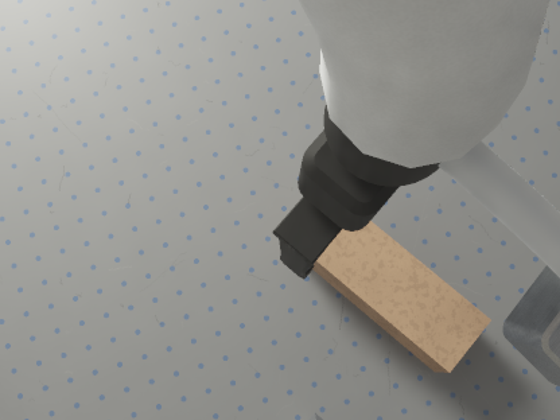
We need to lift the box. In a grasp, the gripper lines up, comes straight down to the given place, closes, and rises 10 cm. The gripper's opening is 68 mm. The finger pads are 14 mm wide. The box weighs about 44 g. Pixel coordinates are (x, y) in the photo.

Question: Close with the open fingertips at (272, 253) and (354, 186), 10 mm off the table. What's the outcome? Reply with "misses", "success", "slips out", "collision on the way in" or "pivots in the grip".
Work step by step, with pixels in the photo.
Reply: Way in: clear.
The fingers overlap it by 29 mm from their tips.
They meet a corner or a slope.
That's too steep for friction to hold.
Answer: slips out
